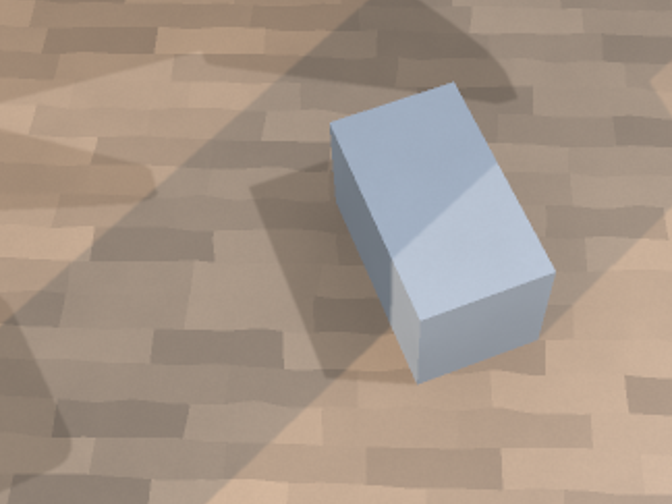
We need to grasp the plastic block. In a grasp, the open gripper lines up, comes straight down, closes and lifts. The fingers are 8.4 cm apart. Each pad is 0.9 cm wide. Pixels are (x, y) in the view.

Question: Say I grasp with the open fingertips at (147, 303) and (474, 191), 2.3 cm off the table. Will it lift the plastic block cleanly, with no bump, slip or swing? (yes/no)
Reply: no
